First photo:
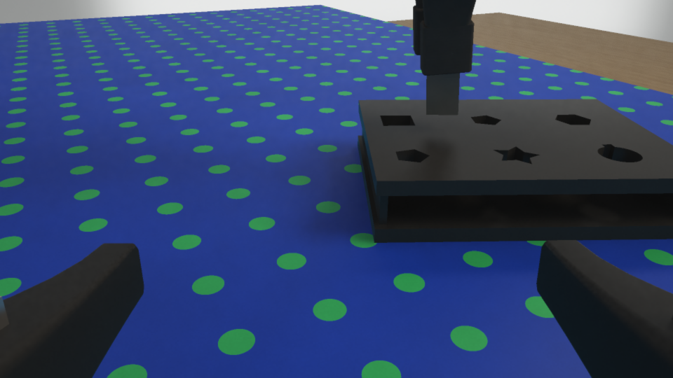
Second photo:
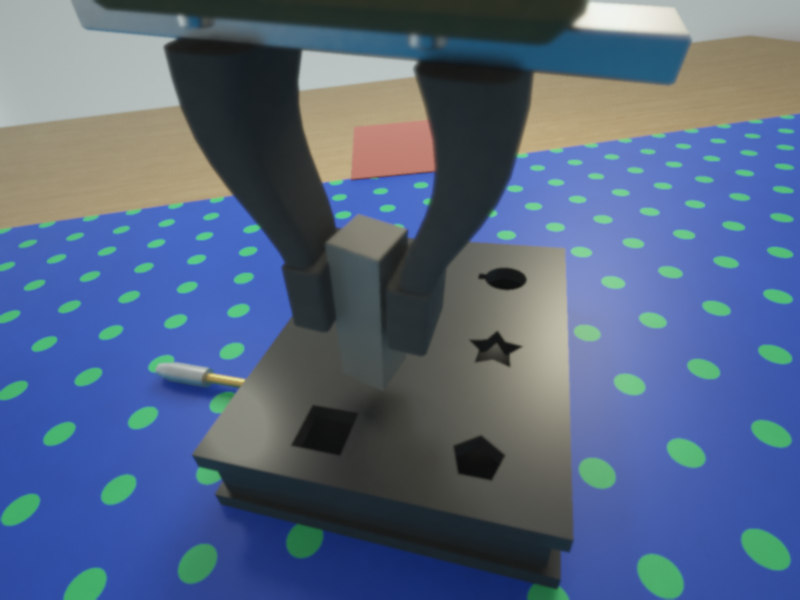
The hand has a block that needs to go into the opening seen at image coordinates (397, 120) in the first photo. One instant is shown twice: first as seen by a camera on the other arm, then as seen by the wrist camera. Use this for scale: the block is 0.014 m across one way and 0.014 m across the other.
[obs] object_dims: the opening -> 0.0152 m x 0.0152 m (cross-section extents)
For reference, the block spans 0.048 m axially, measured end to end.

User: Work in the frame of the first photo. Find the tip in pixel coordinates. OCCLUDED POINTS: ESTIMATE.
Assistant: (442, 108)
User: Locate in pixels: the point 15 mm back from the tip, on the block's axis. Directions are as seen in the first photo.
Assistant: (443, 77)
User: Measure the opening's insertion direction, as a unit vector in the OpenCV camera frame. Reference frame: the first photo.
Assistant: [-0.01, 0.89, 0.45]
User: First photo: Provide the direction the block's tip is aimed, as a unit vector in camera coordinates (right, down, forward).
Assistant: [0.09, 0.83, 0.54]
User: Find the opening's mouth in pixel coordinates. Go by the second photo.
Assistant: (325, 428)
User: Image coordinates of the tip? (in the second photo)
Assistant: (374, 365)
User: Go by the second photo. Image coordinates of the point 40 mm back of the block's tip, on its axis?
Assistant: (369, 263)
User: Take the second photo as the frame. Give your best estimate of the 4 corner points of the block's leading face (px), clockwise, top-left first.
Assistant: (367, 342), (405, 358), (383, 391), (342, 373)
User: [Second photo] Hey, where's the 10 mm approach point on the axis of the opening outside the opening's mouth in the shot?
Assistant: (319, 406)
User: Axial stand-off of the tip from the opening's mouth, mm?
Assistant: 9.0 mm
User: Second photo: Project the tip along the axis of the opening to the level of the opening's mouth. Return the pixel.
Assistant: (377, 386)
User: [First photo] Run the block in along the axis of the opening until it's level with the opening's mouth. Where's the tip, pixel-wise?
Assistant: (440, 127)
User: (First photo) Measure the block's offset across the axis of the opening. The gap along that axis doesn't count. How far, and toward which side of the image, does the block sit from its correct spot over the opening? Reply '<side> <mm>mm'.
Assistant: right 20.5mm
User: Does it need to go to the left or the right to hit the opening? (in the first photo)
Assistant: left
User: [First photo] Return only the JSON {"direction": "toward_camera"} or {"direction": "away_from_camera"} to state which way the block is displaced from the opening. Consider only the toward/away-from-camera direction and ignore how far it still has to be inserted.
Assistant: {"direction": "toward_camera"}
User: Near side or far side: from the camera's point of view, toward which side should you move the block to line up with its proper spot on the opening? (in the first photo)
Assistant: Far side
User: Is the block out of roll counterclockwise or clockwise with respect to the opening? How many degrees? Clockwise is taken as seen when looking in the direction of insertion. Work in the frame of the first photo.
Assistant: Clockwise, 13°
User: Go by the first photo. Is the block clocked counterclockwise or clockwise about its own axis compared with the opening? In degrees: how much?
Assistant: Clockwise, 13°
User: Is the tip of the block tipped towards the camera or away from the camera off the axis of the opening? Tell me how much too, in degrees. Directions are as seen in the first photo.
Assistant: Away, 7°
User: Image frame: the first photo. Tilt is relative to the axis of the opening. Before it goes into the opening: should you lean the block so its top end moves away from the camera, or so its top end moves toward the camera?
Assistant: away
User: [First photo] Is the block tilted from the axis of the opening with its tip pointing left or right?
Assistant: Right
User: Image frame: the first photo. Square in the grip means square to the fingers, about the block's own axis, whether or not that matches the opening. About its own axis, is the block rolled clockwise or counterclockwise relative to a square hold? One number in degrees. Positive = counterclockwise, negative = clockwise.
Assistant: -11
